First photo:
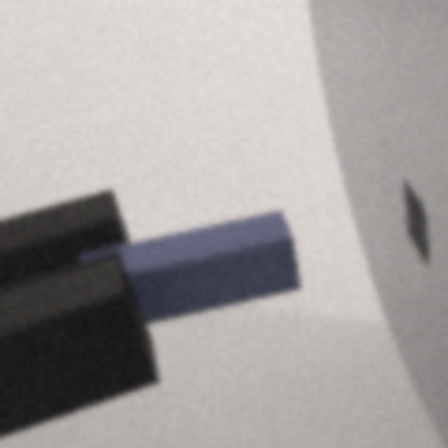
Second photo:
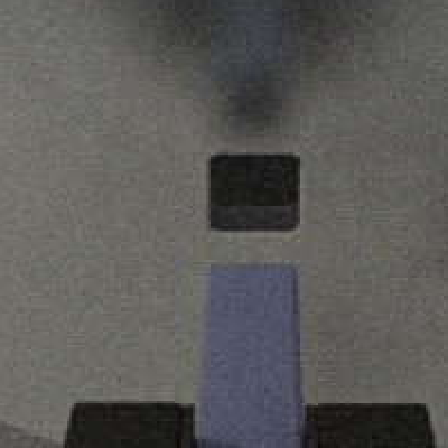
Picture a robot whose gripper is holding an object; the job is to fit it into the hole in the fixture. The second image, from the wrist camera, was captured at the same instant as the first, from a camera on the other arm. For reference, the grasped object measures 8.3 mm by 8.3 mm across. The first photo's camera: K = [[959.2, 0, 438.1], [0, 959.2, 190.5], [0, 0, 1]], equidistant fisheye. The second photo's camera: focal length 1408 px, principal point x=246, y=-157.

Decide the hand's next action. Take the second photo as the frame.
It's lined up and straight, so push it straight in.
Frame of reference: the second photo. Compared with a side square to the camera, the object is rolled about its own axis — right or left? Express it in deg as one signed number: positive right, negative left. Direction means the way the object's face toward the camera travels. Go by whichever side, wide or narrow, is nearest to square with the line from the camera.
-0.4
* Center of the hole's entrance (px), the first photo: x=416, y=223
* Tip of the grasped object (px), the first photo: x=291, y=249
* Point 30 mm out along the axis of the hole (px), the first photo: x=198, y=273
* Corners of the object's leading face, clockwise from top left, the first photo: x=281, y=207, x=293, y=237, x=302, y=291, x=289, y=259
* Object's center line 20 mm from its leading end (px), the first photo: x=143, y=282
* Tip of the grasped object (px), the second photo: x=251, y=300
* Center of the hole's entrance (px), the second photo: x=254, y=195
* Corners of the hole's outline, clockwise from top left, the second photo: x=208, y=155, x=300, y=156, x=299, y=233, x=209, y=233
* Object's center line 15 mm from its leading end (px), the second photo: x=250, y=418
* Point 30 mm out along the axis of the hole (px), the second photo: x=254, y=401
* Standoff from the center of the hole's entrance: 17.3 mm
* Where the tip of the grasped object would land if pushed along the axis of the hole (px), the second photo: x=252, y=193
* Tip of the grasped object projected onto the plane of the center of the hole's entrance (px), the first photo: x=415, y=220
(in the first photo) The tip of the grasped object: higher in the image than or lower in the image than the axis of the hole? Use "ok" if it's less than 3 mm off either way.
ok
